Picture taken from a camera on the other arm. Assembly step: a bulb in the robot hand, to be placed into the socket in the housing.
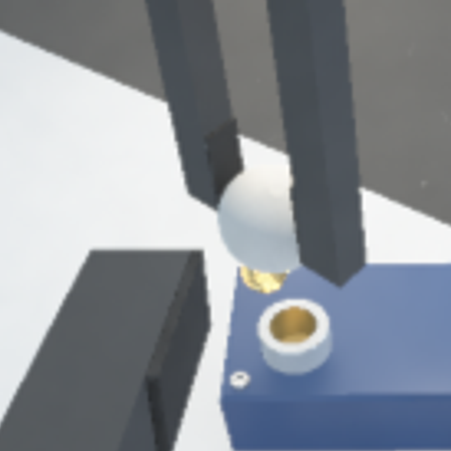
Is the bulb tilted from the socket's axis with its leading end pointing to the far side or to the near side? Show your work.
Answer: If it were straight, the bulb would be seen about 43° from end-on
It's seen about 29° from end-on
Its top leans 43 - 29 = 14° to the near side, so its leading end points to the far side
Answer: far side

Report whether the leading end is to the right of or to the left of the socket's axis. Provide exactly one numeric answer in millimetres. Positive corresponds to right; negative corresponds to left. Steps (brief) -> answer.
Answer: Leading end at (264,273), socket at (293,325)
Gap along the axis ≈ 15.7 mm
Pushed straight in, it lands at (271,312)
Its miss has a component of 19.4 px left
Scale that way ≈ 3.7 px/mm
Offset = 19.4 / 3.7 = 5.2 mm
Answer: -5.2

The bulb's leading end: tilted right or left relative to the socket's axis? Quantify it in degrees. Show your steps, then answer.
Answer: Leading end at (264,273)
30 mm back along its center line: (273,213)
If it were straight, that would be at (249,191)
The difference has a component of 20.3 px right
At about 4.11 px/mm, that's 20.3 / 4.11 = 4.9 mm
Its top leans asin(4.9 / 30) = 9° that way, so its leading end points left
Answer: left, 9°

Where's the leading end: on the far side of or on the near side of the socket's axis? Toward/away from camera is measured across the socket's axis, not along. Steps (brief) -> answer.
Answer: Leading end at (264,273), socket at (293,325)
Gap along the axis ≈ 15.7 mm
Pushed straight in, it lands at (271,312)
Its miss has a component of 16.4 px to the far side
Scale that way ≈ 2.81 px/mm
Offset = 16.4 / 2.81 = 5.8 mm
Answer: far side

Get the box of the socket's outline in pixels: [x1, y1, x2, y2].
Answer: [268, 306, 317, 344]

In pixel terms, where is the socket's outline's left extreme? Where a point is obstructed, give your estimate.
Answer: (268,329)

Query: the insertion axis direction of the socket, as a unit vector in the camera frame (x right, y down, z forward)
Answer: [0.03, 0.70, 0.71]
